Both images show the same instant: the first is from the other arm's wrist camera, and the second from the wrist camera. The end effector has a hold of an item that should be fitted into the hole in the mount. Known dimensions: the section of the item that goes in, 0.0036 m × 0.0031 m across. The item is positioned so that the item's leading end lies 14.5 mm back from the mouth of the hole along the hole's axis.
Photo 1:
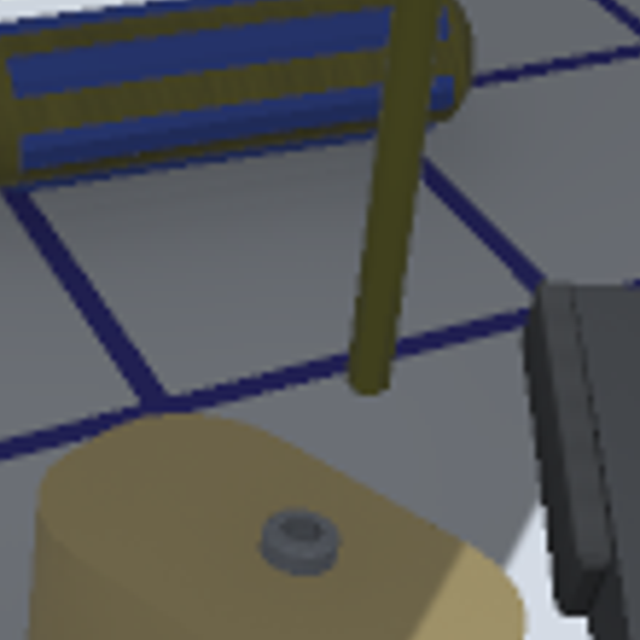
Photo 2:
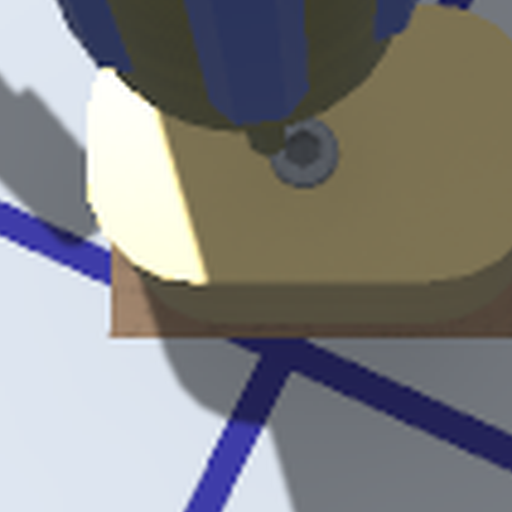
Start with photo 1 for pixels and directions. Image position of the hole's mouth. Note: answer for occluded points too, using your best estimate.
(302, 529)
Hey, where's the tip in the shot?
(366, 386)
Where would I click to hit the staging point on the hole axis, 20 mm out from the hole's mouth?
(336, 325)
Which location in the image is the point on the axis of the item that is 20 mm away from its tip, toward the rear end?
(397, 159)
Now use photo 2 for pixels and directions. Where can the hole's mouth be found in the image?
(302, 148)
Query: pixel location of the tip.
(267, 138)
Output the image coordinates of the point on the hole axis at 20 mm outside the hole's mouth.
(290, 96)
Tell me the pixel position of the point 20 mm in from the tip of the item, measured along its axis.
(259, 80)
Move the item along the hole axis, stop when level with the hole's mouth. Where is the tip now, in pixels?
(278, 173)
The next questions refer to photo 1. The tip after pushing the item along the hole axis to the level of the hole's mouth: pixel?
(340, 530)
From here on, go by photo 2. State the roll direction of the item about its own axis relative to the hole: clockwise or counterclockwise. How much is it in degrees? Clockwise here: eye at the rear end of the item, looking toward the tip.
Unclear from this view: probably between 6° clockwise and 24° counterclockwise. A closer look or another angle would help.
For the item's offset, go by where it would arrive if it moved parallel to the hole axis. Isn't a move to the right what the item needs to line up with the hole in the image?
Yes
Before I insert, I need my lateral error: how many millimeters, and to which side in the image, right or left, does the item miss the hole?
2 mm, left
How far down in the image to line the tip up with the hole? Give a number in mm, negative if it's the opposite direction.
-2
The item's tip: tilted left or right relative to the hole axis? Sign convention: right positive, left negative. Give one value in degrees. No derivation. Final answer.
-2
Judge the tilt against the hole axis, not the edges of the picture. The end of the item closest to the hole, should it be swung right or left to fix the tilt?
It should be swung right.
